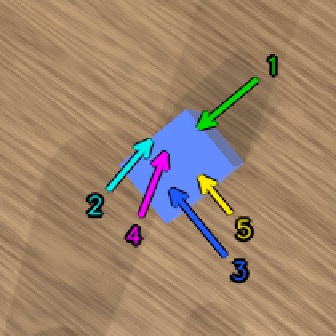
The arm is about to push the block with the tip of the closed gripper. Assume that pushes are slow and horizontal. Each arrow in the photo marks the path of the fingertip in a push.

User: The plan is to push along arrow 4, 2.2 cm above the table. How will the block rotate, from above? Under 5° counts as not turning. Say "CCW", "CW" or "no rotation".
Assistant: CW
